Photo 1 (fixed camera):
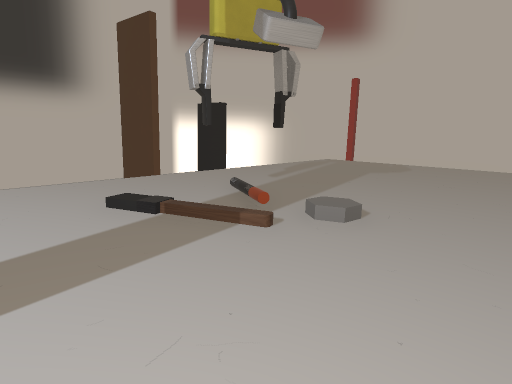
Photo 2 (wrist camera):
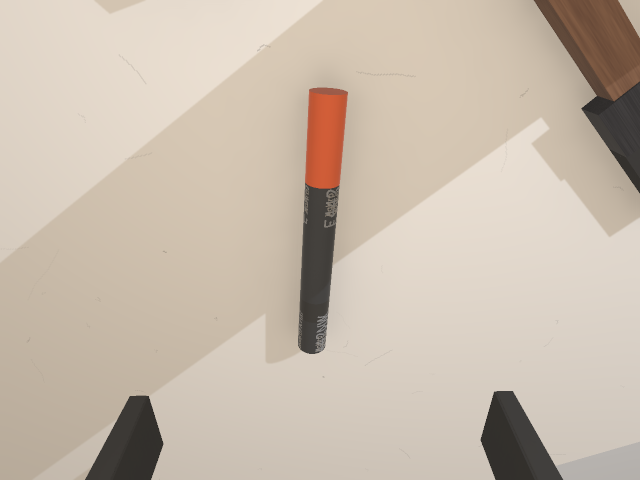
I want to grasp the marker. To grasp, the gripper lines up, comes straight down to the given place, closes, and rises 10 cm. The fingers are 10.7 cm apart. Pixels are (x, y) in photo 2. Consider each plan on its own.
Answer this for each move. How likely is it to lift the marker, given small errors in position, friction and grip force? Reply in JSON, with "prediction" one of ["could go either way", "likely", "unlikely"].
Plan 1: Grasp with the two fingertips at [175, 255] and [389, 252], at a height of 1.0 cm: {"prediction": "could go either way"}
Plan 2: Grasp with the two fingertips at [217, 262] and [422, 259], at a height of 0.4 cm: {"prediction": "likely"}
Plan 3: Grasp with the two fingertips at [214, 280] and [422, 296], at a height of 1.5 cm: {"prediction": "unlikely"}
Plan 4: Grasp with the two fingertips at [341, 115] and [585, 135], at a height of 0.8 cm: {"prediction": "unlikely"}
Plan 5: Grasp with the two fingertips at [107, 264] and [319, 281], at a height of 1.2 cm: {"prediction": "unlikely"}
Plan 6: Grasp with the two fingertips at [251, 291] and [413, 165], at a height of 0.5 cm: {"prediction": "likely"}
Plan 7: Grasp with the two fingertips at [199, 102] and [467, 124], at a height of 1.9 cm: {"prediction": "unlikely"}
